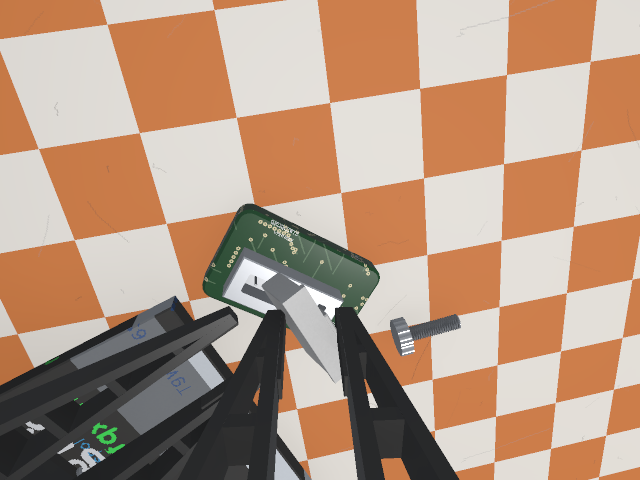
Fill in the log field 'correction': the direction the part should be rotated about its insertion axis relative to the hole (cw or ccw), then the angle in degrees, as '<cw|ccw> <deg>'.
ccw 32
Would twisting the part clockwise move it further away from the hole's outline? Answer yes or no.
Yes
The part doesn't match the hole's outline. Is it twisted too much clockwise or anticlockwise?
clockwise
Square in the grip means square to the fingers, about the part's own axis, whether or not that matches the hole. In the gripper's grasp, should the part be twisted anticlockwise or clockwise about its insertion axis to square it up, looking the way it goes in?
Clockwise
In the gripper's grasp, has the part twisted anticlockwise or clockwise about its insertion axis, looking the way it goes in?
Anticlockwise
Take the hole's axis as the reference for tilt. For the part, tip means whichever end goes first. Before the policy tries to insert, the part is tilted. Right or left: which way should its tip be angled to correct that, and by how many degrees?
Right, 19 degrees
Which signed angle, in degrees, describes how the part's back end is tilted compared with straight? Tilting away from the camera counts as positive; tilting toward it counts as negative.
-7°
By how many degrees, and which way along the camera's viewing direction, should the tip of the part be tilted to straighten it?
7° toward the camera
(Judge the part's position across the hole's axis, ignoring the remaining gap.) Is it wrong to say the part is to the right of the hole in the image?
No
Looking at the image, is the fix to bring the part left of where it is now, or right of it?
The fix is to bring it left.
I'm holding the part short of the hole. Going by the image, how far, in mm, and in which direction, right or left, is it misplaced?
2 mm, right
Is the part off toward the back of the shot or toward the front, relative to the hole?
Toward the front
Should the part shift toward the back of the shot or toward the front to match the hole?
Toward the back
